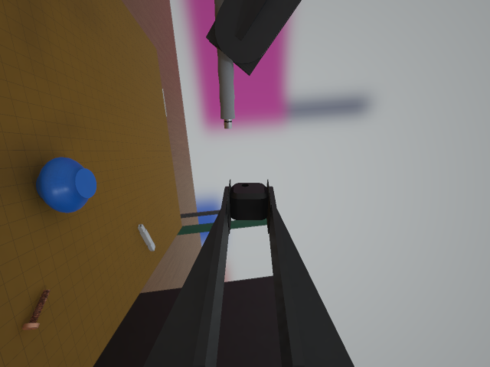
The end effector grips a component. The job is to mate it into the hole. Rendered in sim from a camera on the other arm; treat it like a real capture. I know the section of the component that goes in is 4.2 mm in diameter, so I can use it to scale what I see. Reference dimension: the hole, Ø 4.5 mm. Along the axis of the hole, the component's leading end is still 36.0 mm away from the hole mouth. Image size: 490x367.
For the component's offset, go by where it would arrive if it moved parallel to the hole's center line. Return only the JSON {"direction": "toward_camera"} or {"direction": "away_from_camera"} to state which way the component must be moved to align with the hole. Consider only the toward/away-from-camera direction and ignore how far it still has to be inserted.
{"direction": "away_from_camera"}
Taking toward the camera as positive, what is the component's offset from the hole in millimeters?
5.0 mm
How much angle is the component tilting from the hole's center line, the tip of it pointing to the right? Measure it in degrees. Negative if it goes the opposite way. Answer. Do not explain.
0
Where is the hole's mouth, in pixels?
(245, 185)
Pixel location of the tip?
(228, 128)
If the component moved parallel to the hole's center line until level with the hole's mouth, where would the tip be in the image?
(230, 189)
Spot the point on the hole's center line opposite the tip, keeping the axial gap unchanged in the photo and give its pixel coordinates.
(244, 126)
